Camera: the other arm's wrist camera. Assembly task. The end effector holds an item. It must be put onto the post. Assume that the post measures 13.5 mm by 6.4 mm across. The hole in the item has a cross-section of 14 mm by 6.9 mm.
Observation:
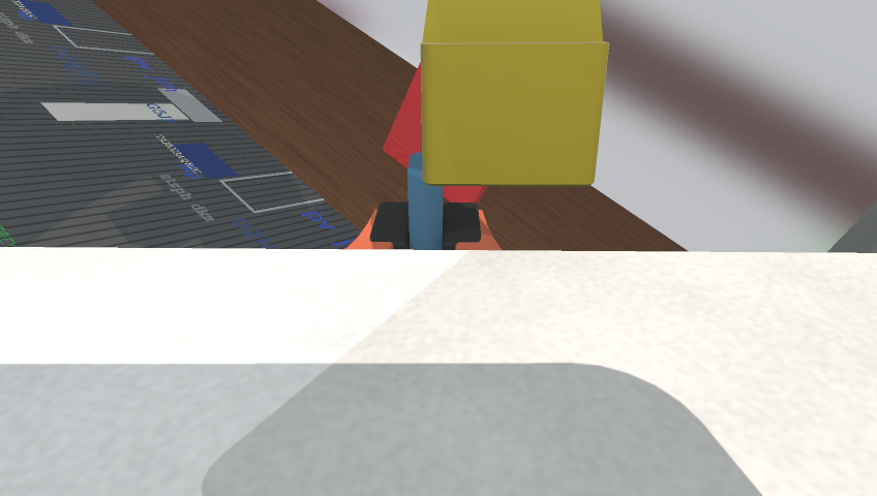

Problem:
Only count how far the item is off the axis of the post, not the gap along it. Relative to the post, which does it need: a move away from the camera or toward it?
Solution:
away
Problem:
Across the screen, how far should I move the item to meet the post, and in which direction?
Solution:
11.0 mm to the left
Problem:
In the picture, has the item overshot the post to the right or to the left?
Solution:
It has overshot to the right.
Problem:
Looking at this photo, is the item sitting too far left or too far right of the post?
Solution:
It's sitting too far right.
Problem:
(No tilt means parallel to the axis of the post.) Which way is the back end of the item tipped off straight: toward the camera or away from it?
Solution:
The back end is tipped away from the camera.
